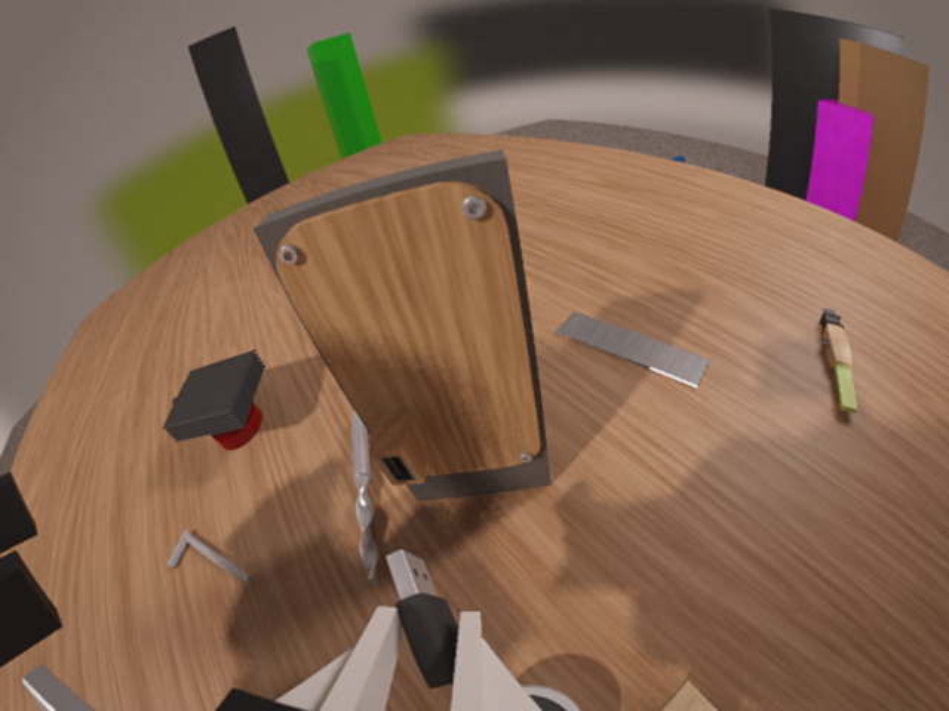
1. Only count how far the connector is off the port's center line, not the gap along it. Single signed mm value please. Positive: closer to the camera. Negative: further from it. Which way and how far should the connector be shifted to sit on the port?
-2
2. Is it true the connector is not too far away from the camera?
Yes
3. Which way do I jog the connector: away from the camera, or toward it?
away
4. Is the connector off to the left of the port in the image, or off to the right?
It's off to the right.
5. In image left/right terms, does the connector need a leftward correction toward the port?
Yes
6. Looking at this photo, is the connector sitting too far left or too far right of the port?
It's sitting too far right.
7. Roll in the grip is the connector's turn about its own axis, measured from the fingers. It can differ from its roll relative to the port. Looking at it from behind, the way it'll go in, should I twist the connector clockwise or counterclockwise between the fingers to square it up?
clockwise
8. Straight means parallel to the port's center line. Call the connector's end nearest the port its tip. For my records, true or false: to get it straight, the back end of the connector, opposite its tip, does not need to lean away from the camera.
False
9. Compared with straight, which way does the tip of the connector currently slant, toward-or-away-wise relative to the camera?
Away from the camera
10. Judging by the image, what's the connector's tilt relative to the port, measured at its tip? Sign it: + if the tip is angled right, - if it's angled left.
-20°
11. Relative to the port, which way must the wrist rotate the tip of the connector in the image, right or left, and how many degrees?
Right, 20 degrees
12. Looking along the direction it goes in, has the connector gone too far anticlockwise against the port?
Yes
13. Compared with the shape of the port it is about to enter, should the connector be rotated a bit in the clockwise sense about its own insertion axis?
Yes
